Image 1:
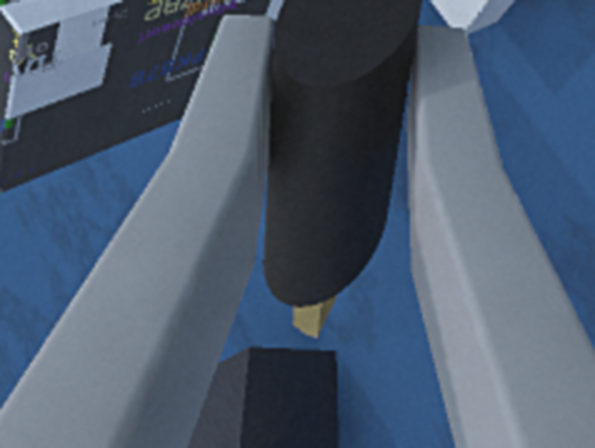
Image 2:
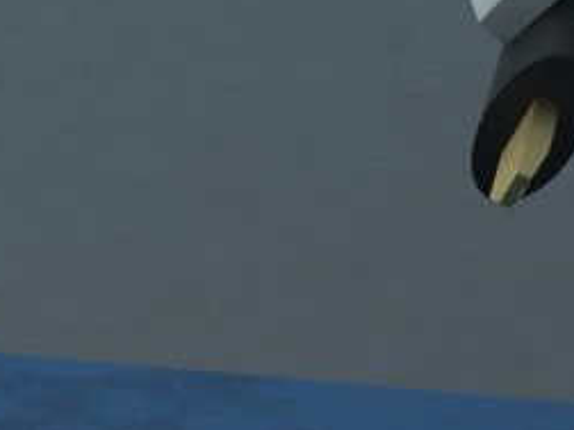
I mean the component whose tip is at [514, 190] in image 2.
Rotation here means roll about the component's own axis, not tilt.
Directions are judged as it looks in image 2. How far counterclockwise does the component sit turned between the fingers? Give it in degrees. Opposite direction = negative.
20
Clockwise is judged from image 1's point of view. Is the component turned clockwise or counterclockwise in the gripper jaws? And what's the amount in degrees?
clockwise, 20°
